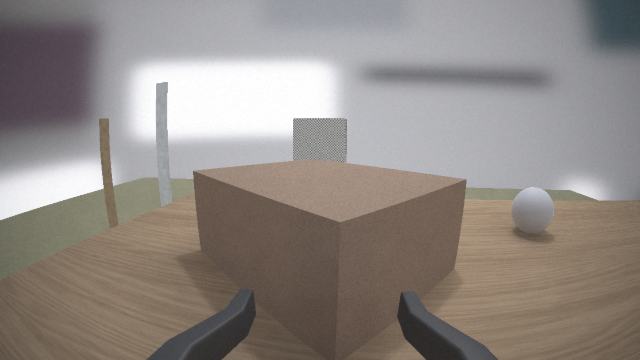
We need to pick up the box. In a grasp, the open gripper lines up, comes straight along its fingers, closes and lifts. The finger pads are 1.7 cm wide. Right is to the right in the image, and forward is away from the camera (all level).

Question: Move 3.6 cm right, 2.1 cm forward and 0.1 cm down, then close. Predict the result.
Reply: A finger hits the box on the way in.

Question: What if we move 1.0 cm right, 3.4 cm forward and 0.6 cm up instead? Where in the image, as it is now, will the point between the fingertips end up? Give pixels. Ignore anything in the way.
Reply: (342, 265)

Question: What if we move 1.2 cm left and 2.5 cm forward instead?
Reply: (305, 281)

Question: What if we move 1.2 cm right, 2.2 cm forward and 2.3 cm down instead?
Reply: (344, 315)

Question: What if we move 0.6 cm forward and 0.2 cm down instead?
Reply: (327, 303)
